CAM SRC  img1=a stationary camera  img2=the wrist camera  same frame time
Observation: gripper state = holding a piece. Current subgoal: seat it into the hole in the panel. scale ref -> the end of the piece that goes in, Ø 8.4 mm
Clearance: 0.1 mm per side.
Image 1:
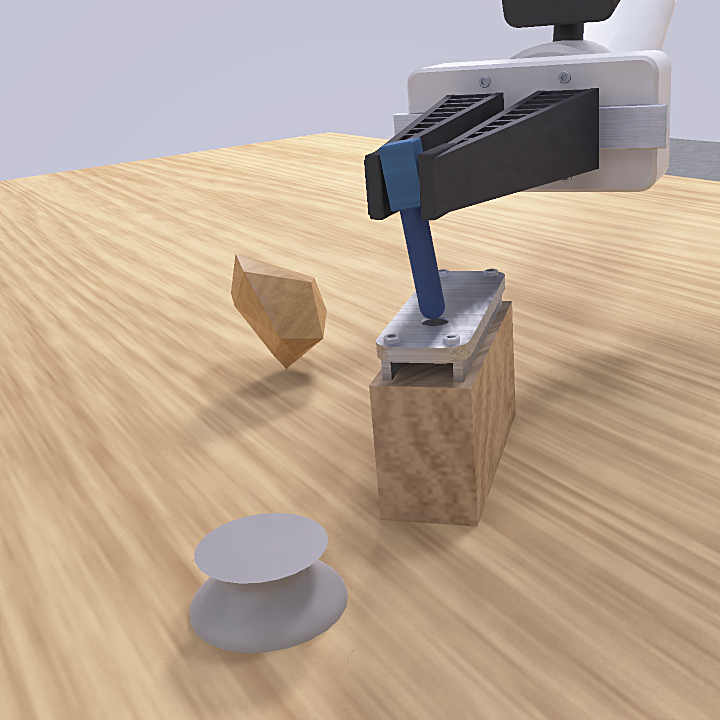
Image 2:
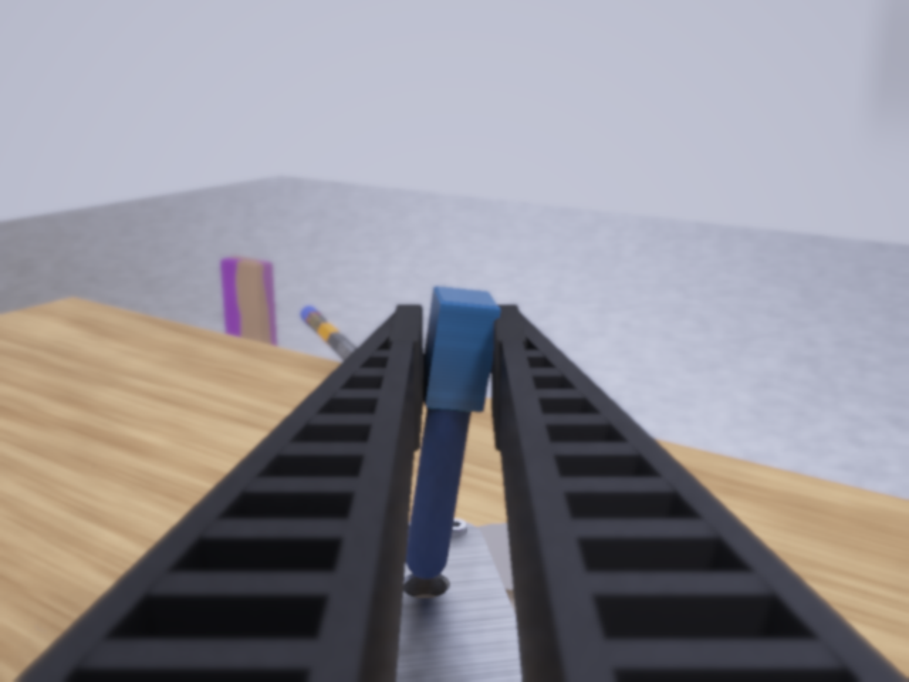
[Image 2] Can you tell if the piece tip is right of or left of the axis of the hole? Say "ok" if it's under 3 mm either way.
ok
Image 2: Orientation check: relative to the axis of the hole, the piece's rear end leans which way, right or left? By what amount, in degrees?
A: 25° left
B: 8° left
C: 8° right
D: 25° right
C
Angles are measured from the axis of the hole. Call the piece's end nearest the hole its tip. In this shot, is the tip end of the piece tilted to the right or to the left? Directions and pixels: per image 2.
It's tilted to the left.
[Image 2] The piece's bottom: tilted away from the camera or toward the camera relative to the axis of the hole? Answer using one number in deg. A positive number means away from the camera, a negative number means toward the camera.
0
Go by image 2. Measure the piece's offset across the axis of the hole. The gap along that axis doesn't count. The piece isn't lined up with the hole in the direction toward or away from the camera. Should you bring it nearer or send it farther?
Nearer
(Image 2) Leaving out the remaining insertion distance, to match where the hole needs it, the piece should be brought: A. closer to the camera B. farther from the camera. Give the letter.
A
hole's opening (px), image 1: [435, 321]
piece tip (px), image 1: [434, 318]
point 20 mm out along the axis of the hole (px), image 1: [431, 261]
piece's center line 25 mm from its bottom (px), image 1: [419, 243]
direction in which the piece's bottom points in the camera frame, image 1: [0.21, 0.94, 0.27]
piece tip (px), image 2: [423, 575]
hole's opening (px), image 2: [425, 584]
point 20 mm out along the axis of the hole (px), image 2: [424, 491]
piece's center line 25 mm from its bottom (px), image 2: [441, 459]
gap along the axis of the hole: 1.3 mm
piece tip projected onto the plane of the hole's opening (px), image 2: [423, 581]
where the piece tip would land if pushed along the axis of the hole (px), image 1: [434, 322]
